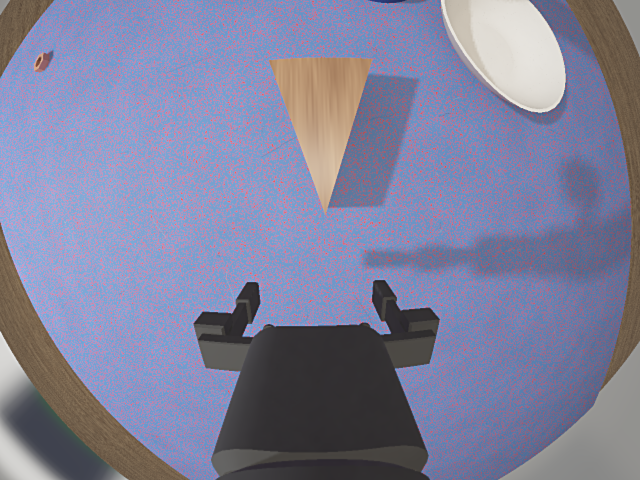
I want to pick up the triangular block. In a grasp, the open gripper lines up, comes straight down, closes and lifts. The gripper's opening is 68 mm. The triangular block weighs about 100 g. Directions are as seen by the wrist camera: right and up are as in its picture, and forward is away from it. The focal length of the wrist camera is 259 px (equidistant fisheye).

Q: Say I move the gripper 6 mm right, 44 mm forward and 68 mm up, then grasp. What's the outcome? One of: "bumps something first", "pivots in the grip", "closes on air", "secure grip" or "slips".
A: secure grip
